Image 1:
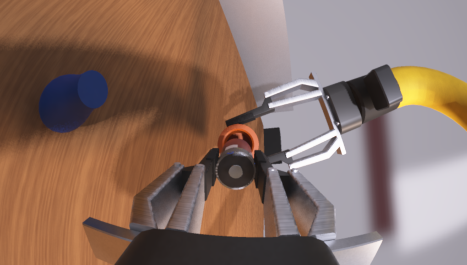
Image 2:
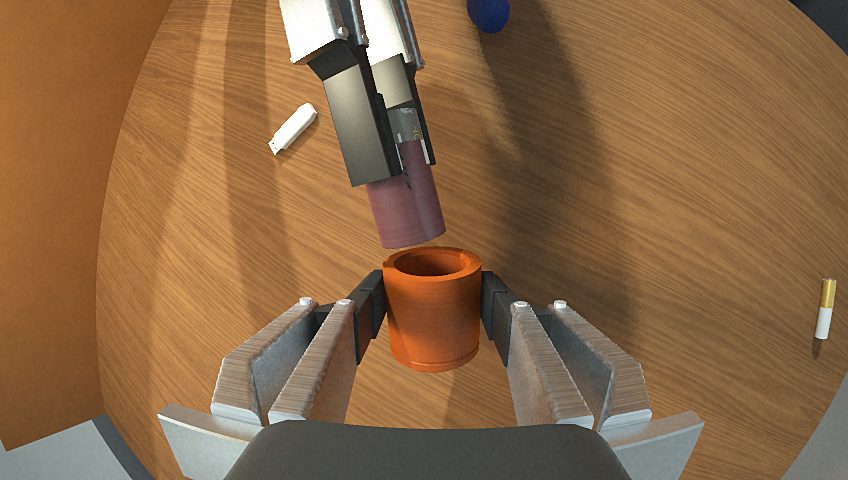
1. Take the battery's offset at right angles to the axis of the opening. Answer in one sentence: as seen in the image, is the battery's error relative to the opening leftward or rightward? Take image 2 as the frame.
Its error is leftward.
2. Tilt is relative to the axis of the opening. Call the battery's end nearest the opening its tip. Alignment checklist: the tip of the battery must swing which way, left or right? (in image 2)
left
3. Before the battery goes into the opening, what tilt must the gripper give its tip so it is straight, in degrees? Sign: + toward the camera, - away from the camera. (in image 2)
-4°
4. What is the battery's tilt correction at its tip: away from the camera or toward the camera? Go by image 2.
The tip needs 4° away from the camera.
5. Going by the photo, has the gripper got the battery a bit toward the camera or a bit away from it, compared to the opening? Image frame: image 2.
A bit away from the camera, 4.9 mm.
